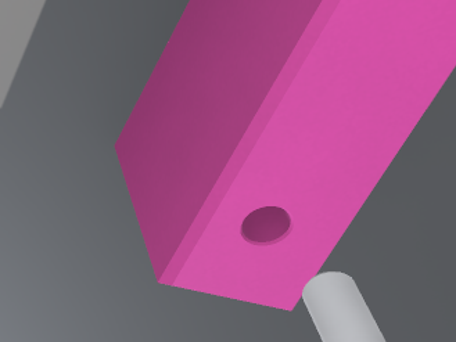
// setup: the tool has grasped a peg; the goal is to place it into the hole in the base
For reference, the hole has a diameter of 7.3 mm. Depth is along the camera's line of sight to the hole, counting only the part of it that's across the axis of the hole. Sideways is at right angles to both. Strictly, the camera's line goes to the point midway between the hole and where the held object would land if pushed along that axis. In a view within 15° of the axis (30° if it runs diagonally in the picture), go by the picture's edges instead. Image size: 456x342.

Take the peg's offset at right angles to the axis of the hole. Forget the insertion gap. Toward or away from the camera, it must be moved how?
Away from the camera
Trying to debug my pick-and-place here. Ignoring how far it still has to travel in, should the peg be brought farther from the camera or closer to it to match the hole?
Farther
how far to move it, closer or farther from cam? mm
farther, 8.3 mm
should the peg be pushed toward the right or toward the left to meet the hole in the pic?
toward the left
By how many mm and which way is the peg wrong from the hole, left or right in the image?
3.8 mm right
